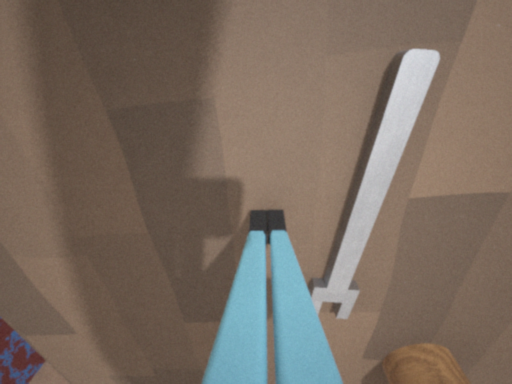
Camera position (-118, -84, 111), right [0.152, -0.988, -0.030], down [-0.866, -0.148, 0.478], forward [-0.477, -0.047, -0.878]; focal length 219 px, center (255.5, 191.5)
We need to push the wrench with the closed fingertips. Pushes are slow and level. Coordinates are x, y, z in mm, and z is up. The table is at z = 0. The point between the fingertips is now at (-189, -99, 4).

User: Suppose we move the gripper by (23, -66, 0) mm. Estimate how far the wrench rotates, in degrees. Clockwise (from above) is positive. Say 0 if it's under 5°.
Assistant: 21

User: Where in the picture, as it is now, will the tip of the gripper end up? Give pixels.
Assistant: (392, 198)

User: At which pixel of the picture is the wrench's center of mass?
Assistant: (353, 233)

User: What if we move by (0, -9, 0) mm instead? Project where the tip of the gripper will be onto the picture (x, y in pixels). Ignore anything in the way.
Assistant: (282, 216)

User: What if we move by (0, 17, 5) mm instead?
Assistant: (237, 214)
